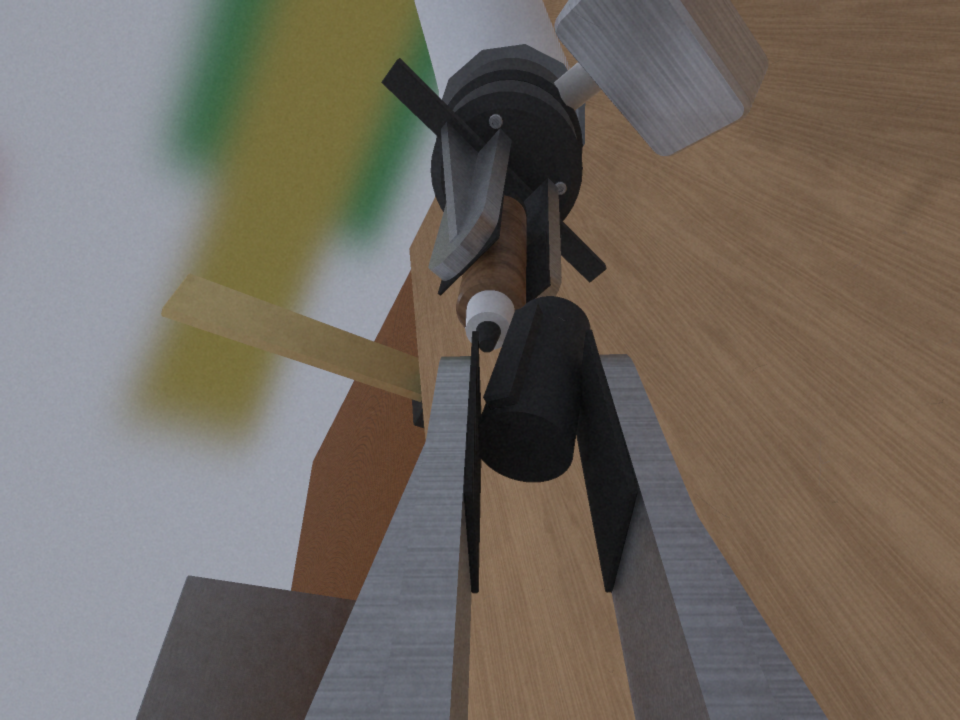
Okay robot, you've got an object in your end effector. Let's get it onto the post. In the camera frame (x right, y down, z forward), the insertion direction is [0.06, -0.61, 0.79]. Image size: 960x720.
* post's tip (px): (486, 346)
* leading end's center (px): (552, 328)
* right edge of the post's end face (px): (494, 346)
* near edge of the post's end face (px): (486, 339)
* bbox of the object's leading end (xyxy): [515, 295, 590, 358]
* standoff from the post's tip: 1.4 mm
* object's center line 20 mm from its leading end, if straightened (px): (556, 393)
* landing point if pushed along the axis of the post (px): (552, 324)

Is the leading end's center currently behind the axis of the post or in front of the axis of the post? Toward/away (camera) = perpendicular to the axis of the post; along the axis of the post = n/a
in front

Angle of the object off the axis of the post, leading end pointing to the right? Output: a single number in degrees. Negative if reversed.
10

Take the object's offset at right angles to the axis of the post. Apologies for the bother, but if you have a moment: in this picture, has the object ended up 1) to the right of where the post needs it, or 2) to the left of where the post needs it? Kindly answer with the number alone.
1

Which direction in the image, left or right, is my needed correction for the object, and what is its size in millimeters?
Left, 13.5 mm
